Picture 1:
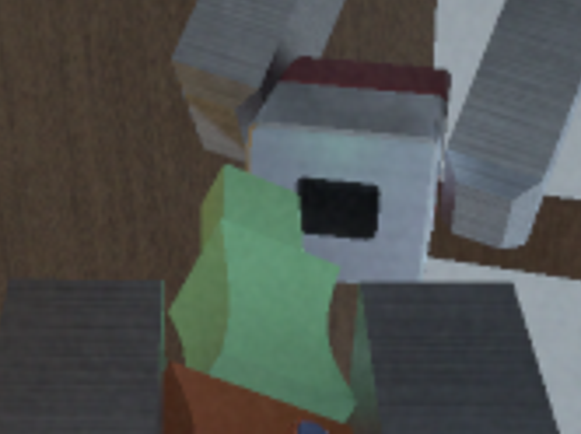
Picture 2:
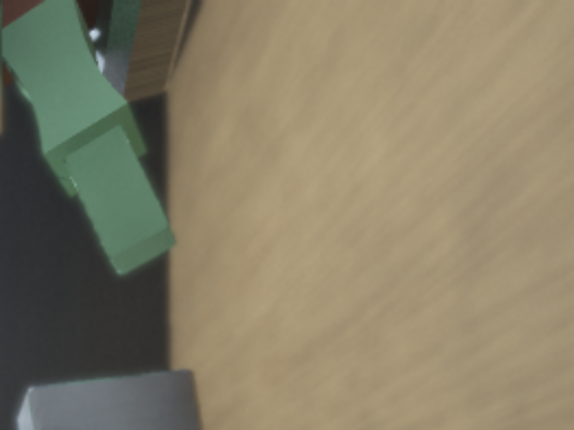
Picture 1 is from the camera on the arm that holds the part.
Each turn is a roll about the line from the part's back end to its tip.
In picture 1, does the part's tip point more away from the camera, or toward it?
away

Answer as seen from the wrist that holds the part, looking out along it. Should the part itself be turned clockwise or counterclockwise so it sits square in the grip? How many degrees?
25° counterclockwise

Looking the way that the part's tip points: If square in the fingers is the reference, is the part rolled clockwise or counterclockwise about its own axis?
clockwise
